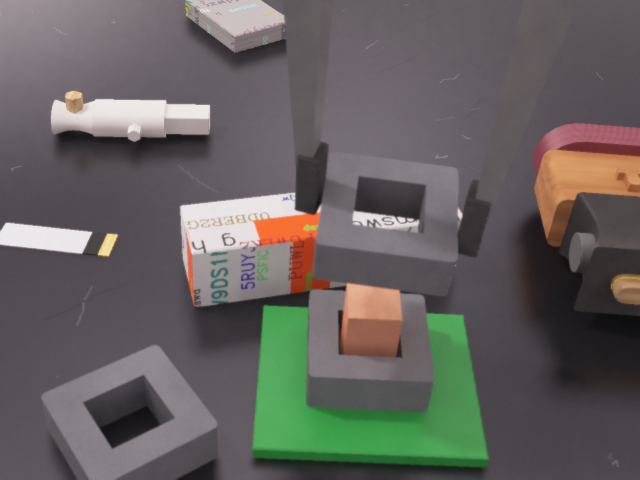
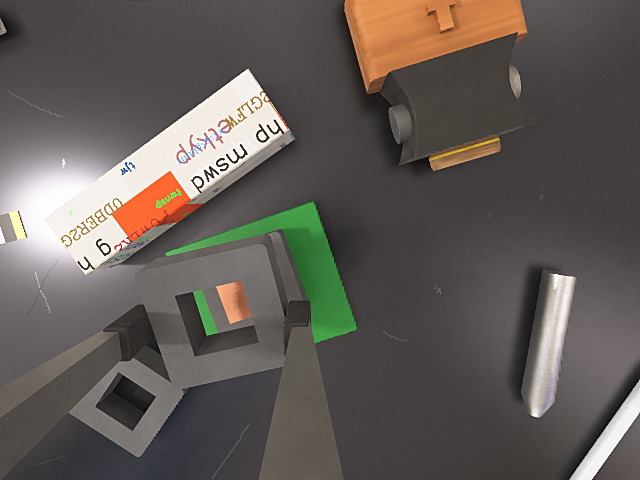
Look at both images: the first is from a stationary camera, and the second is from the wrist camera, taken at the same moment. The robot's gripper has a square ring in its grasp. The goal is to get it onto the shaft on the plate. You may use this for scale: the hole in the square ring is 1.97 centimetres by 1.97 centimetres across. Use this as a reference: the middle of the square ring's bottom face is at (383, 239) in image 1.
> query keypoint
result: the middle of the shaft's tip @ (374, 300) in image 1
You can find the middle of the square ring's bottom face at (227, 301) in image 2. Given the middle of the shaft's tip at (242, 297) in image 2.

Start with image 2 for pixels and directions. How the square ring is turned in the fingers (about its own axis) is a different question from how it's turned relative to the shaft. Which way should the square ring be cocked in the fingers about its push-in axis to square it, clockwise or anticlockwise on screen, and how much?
clockwise, 11.3°
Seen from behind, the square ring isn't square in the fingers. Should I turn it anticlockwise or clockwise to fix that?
clockwise
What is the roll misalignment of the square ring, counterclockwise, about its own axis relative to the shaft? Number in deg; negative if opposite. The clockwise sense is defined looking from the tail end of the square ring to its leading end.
-6.0
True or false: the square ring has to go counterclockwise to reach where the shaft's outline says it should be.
True.
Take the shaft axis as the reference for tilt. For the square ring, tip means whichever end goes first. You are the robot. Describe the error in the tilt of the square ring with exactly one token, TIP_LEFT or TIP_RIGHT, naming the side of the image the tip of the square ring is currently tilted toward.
TIP_LEFT
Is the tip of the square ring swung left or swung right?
It's swung left.
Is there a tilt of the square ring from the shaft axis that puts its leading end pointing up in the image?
yes
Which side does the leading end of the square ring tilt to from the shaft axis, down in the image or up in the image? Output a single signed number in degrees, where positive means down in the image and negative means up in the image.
-6.6
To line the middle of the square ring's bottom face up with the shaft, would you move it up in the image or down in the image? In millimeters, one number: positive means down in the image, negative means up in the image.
3.7
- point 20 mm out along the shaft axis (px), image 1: (381, 250)
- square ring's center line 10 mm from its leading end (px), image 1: (388, 215)
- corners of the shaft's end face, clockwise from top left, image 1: (347, 281), (398, 283), (402, 320), (348, 317)
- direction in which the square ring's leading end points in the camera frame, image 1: [-0.07, 0.68, 0.73]
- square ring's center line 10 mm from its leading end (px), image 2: (220, 313)
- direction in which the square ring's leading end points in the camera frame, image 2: [-0.03, -0.23, 0.97]
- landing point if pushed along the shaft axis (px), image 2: (241, 287)
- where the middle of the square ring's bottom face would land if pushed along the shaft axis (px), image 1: (376, 292)
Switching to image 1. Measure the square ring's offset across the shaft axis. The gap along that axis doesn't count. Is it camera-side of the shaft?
No.
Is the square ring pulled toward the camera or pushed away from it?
pushed
